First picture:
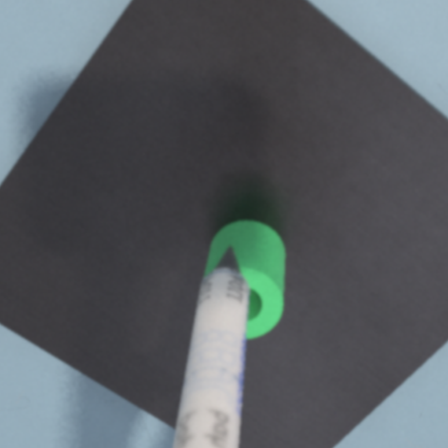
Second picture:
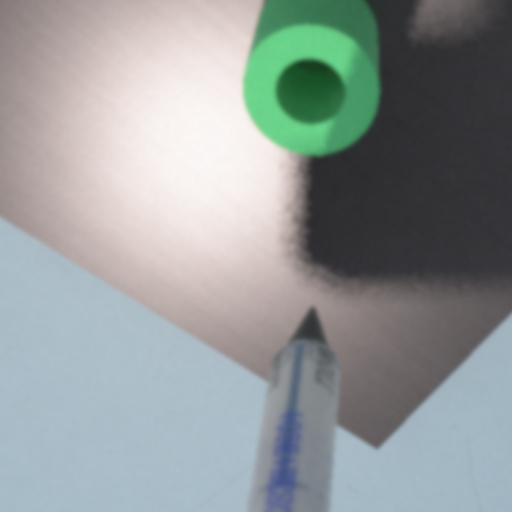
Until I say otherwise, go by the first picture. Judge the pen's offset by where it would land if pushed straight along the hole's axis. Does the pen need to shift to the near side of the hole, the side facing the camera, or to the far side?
far
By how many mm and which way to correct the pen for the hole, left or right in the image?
4 mm right
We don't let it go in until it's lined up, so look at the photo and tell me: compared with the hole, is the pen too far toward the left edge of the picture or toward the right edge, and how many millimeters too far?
Toward the left edge, 4 mm
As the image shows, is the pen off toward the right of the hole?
No
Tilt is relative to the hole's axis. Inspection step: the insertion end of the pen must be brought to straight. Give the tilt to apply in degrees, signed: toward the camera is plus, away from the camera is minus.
-2°
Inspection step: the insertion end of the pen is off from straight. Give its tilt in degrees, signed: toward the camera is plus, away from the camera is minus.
2°
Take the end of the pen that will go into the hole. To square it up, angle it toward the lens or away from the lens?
Away from the lens
